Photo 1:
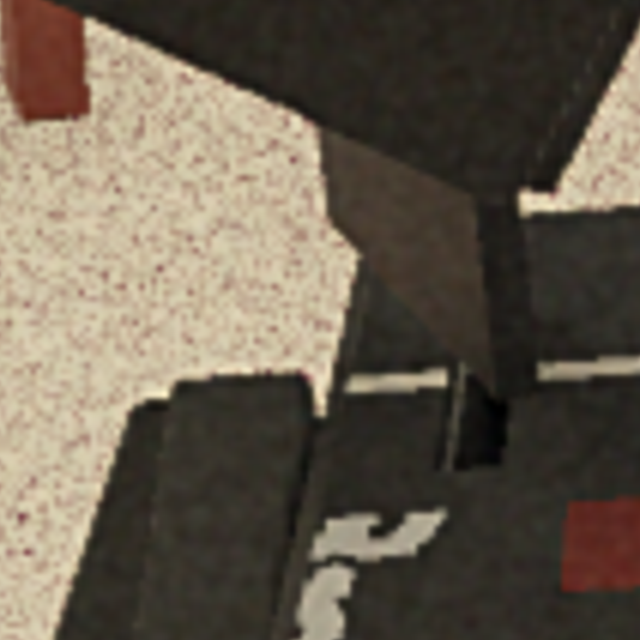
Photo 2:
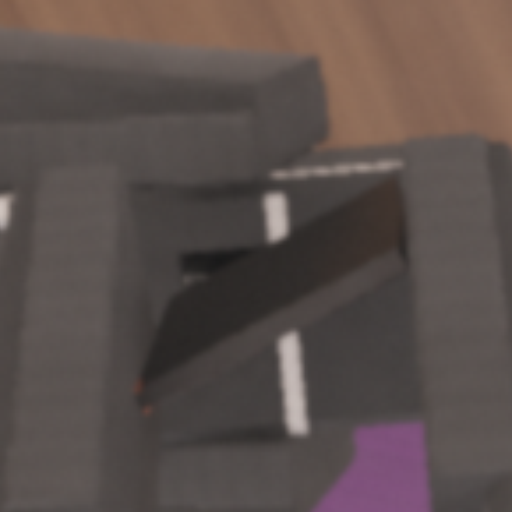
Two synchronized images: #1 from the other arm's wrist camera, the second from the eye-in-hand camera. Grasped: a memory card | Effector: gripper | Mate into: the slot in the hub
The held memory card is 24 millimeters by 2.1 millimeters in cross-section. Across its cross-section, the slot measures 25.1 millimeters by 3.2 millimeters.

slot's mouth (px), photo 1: x=484, y=351
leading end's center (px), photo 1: x=428, y=305
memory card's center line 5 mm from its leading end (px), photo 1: x=416, y=207
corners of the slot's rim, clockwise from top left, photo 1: x=467, y=249, x=529, y=245, x=503, y=467, x=432, y=471
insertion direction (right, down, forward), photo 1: [0.08, 0.88, 0.47]
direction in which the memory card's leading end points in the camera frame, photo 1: [0.08, 0.88, 0.47]
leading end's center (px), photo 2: x=287, y=245
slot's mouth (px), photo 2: x=310, y=258
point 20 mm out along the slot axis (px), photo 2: x=302, y=308
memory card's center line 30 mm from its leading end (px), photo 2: x=271, y=324
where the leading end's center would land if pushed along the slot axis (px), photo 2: x=288, y=237
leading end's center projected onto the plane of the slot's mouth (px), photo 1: x=437, y=370

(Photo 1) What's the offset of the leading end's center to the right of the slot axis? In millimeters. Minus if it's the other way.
-2

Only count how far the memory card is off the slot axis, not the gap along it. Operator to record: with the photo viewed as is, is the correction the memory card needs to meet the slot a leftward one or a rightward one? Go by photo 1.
Rightward

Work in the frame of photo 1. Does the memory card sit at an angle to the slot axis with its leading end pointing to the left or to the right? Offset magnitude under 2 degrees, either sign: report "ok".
ok

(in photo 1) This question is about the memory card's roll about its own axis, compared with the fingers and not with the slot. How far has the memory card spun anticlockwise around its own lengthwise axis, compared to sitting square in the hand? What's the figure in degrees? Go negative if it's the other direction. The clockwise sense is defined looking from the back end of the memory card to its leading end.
24

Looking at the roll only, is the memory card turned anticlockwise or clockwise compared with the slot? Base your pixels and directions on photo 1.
anticlockwise

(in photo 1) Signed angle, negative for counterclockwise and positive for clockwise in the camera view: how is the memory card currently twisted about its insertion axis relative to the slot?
-24°

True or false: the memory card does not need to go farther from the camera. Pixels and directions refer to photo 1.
False

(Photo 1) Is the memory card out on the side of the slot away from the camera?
No
